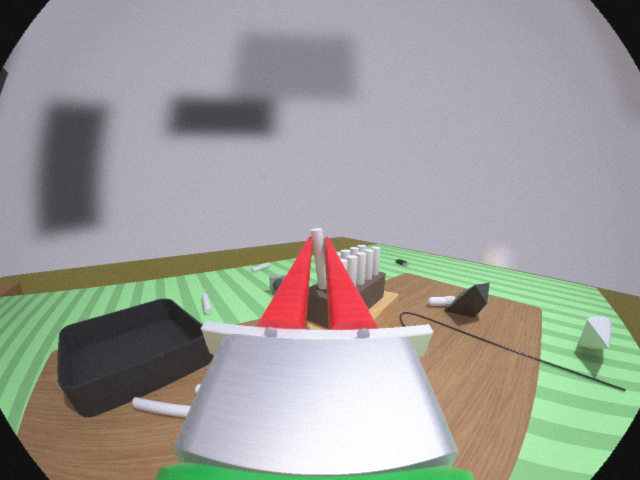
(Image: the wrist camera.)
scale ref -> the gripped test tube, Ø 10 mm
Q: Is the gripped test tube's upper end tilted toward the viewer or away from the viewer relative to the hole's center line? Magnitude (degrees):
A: 3 degrees toward
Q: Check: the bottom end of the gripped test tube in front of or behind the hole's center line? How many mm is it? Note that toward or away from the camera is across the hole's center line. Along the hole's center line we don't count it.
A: Hard to tell from this view: probably between 3.0 mm in front and 8.0 mm behind. I'd look again from closer, or from another side.
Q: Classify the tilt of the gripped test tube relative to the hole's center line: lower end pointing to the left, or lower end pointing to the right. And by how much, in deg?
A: 8 degrees right
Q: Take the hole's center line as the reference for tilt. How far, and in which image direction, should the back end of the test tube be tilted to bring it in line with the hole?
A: 8° to the right
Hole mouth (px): (323, 288)
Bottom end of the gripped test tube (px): (323, 287)
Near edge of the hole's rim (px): (323, 291)
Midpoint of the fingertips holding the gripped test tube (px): (318, 244)
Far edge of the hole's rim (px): (323, 286)
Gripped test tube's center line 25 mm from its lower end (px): (320, 262)
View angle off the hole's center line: 68 degrees
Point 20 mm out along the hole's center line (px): (324, 268)
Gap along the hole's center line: 0.8 mm
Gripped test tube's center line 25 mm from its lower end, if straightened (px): (324, 261)
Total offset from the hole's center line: 1.0 mm
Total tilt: 8 degrees
